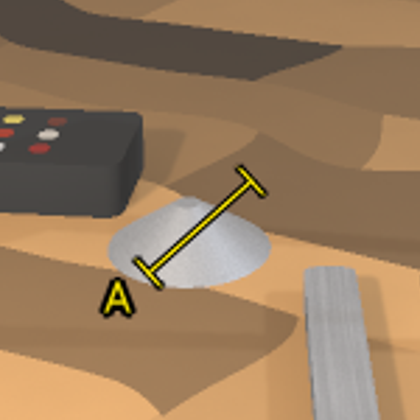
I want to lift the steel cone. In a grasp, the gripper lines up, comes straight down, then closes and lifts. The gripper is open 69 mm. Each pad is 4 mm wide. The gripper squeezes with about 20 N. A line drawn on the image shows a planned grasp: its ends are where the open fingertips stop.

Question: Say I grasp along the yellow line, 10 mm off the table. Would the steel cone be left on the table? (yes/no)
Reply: yes
